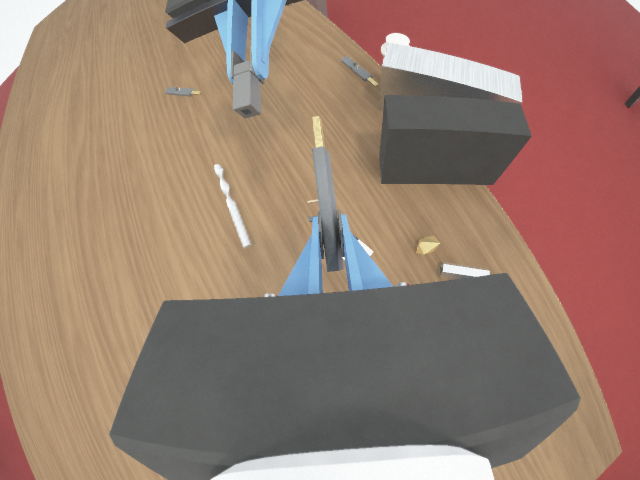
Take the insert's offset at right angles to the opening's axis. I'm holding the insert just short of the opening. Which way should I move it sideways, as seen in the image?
Left.

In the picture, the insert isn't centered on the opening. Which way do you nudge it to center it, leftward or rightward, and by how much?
Leftward, 30 mm

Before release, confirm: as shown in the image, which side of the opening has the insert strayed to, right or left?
Right

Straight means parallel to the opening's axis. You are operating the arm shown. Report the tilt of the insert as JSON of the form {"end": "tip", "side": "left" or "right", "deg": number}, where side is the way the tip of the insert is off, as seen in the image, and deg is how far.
{"end": "tip", "side": "left", "deg": 2}

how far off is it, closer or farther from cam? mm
farther, 5 mm
